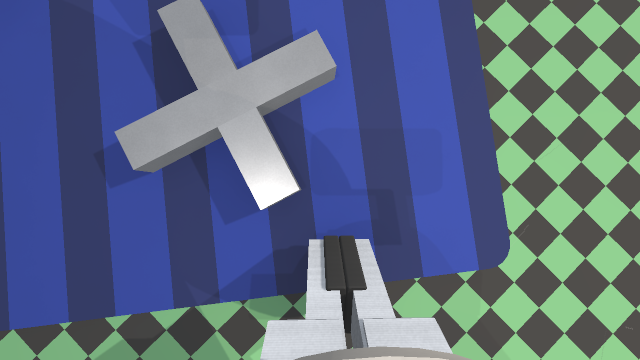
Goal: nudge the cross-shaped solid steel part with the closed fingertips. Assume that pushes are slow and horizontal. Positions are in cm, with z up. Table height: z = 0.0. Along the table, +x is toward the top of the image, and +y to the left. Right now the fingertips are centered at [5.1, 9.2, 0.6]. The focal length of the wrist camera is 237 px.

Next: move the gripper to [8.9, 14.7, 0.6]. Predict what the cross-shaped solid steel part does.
It slides, and turns clockwise by about 25° (seen from above).
